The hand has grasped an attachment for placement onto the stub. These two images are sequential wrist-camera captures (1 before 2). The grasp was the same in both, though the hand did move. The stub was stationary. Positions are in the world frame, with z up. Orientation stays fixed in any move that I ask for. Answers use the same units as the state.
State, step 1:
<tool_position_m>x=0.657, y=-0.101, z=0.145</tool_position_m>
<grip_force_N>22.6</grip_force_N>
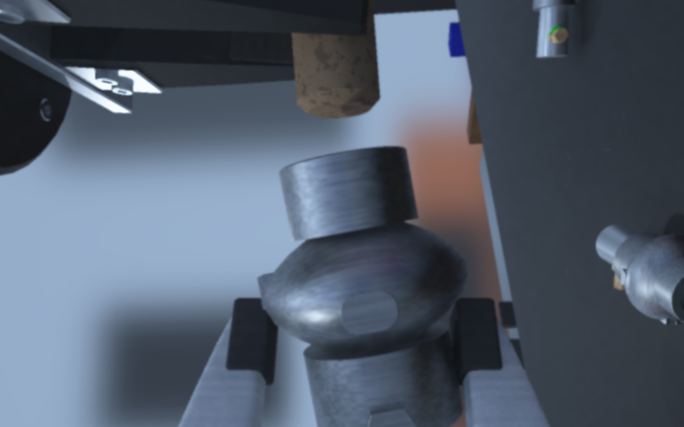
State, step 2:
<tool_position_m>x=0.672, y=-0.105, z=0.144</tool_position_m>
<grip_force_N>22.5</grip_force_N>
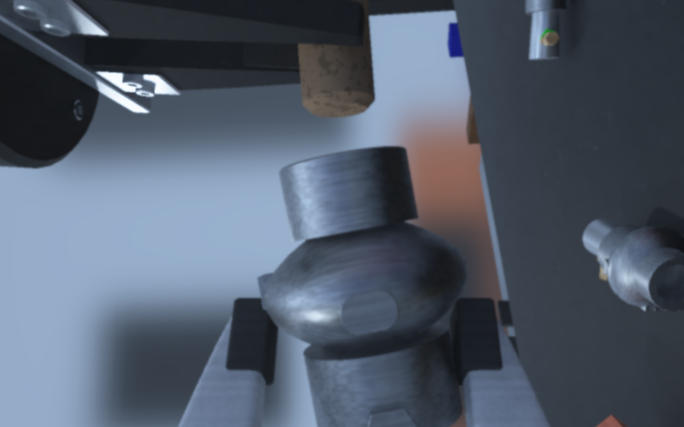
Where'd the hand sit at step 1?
x=0.657, y=-0.101, z=0.145
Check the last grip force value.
22.5 N
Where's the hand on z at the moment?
0.144 m
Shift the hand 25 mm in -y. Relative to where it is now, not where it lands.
x=0.000, y=-0.025, z=0.000
